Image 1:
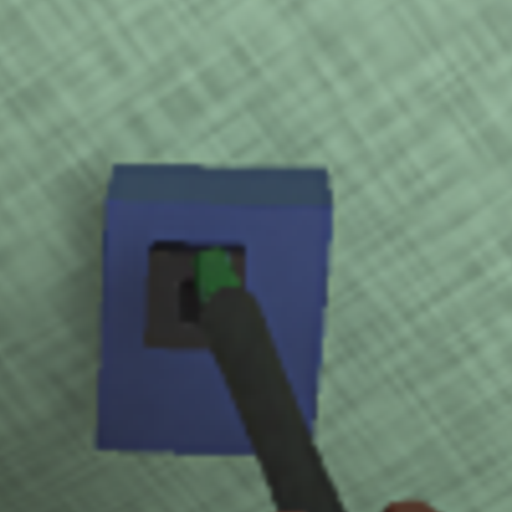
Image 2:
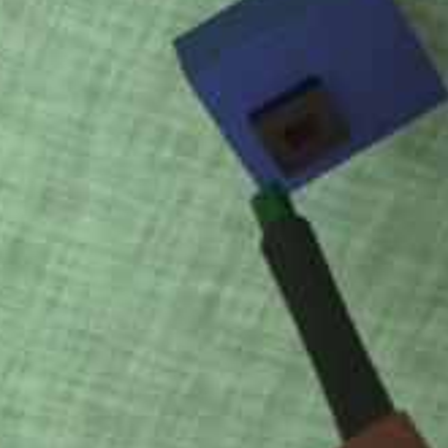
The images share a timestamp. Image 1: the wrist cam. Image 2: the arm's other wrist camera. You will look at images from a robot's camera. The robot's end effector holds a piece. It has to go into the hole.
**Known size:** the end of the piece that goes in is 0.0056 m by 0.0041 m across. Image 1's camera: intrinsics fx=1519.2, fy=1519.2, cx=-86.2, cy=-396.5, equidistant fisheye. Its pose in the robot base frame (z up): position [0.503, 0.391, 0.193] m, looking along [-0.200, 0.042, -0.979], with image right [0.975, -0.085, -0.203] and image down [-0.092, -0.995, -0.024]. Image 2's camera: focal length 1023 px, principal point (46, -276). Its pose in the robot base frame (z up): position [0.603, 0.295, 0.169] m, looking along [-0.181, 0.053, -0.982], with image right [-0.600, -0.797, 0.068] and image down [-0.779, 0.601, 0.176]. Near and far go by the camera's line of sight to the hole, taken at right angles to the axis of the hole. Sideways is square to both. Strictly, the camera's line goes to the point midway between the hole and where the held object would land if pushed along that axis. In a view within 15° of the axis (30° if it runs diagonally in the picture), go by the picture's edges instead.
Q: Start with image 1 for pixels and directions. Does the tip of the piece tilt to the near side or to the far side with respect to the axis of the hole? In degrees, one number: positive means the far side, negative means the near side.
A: -1

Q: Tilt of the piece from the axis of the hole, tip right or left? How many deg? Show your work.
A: Tip at (211, 270)
30 mm back along its center line: (264, 398)
If it were straight, that would be at (204, 392)
The difference has a component of 60.1 px right
At about 10.5 px/mm, that's 60.1 / 10.5 = 5.7 mm
Its back end leans asin(5.7 / 30) = 11° that way, so its tip points left
Answer: 11° left

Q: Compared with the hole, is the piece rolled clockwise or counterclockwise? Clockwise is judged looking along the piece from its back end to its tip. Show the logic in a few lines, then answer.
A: Across its tip, its midline runs from (193, 274) to (228, 266)
Matched to the hole, that would run from (193, 271) to (229, 269)
So it's rolled about 11° counterclockwise
Answer: Counterclockwise

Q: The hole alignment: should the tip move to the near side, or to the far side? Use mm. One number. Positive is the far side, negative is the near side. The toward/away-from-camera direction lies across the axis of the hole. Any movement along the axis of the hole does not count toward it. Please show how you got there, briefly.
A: Image 1: tip at (211, 270), hole at (194, 302)
Image 2: tip at (268, 198), hole at (303, 132)
Let g be the gap along the axis, d the offset away from image 1's camera, and s the offset to the right in image 1
s ≈ 1.7 mm
In image 1 it looks -3.7 mm out along the axis: 0.42 g + 0.91 d - 0.01 s = -3.7
In image 2 it looks 5.9 mm out along the axis: 0.59 g - 0.04 d - 0.81 s = 5.9
Solving: g = 11.7 mm, d = -9.4 mm
Answer: 9.4

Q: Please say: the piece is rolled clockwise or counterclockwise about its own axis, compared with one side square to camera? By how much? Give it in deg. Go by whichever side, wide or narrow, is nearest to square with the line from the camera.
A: Can't tell exactly from this view: probably between 15° clockwise and 15° counterclockwise. A closer look or another angle would help.

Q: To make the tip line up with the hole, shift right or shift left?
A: Left

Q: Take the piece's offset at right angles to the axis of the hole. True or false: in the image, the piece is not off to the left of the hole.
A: True

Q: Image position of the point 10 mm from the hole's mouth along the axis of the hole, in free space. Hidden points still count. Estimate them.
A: (192, 337)

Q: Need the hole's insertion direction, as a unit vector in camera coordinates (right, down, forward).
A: [0.20, 0.02, 0.98]

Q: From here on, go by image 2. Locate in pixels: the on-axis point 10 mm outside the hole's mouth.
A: (323, 168)

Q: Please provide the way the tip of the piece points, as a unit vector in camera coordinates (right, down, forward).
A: [0.01, 0.00, 1.00]

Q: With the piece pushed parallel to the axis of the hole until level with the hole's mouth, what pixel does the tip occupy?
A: (248, 153)

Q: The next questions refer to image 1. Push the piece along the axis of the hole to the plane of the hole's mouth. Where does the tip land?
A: (213, 232)

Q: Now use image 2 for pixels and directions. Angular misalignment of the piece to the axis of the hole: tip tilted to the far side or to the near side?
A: Far side
